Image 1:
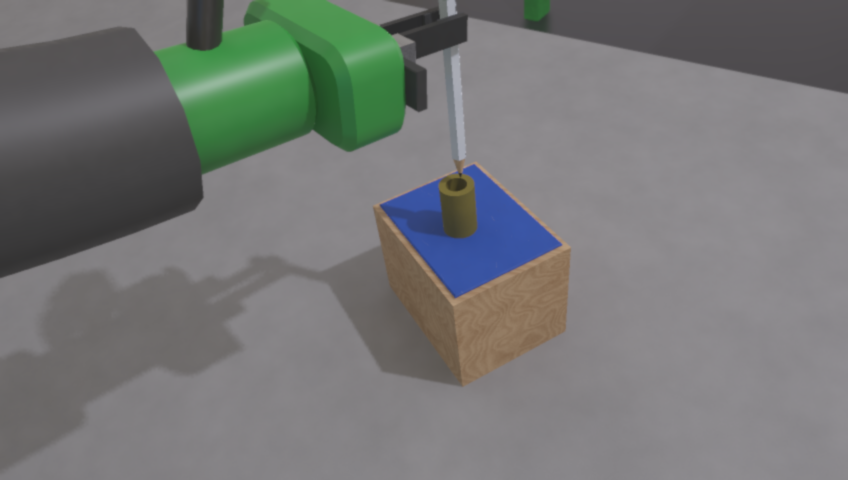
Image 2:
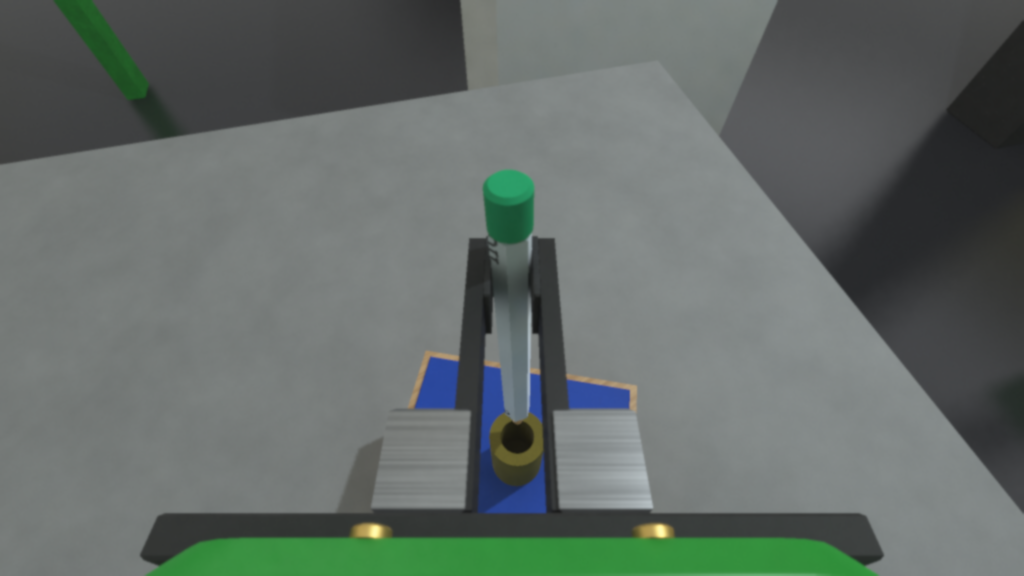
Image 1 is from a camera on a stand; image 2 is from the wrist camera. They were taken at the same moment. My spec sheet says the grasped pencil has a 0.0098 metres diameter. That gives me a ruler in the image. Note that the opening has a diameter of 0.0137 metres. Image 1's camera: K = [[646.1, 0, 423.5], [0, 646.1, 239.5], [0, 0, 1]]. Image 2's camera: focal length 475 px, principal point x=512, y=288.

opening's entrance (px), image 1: x=456, y=184
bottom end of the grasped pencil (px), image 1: x=460, y=176
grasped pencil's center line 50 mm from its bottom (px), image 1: x=455, y=106
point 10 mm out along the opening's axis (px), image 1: x=455, y=171
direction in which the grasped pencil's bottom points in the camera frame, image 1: [0.10, 0.75, 0.65]
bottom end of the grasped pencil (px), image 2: x=517, y=424
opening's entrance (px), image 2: x=517, y=436
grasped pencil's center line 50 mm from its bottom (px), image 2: x=515, y=367
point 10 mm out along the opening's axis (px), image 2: x=517, y=428
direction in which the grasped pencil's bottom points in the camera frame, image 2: [0.02, 0.59, 0.81]
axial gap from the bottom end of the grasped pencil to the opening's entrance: 4.0 mm
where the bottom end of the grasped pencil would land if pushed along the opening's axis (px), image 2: x=517, y=427
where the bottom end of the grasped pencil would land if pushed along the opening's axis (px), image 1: x=461, y=181
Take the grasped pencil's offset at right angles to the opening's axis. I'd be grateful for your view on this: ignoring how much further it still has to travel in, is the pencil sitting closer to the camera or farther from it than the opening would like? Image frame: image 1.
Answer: farther
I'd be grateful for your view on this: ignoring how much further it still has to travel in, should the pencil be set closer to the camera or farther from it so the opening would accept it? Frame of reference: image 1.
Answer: closer
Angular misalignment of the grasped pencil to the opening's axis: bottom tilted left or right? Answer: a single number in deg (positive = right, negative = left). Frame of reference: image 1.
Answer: -1
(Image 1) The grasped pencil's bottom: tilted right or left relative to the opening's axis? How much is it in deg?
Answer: left, 1°
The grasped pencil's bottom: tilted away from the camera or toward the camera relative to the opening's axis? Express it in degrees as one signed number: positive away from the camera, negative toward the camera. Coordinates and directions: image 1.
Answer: -2
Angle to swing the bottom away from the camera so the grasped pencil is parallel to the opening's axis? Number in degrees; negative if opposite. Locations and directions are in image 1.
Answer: 2
